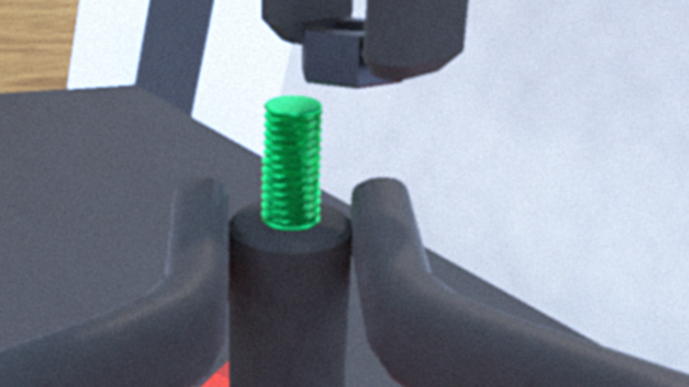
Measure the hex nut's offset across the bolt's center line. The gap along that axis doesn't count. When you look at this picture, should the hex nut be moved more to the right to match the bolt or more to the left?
left
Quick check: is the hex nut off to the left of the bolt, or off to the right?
It's off to the right.
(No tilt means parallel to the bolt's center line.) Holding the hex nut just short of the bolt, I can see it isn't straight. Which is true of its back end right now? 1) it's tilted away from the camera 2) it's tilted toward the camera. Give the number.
1
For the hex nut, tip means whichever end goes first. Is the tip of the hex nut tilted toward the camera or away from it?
toward
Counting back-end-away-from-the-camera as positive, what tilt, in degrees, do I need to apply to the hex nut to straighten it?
-4.6 degrees
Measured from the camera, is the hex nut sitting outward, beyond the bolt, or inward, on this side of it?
Outward
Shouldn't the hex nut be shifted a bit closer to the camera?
Yes
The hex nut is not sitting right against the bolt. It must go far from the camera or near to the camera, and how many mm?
Near to the camera, by 2.9 mm.
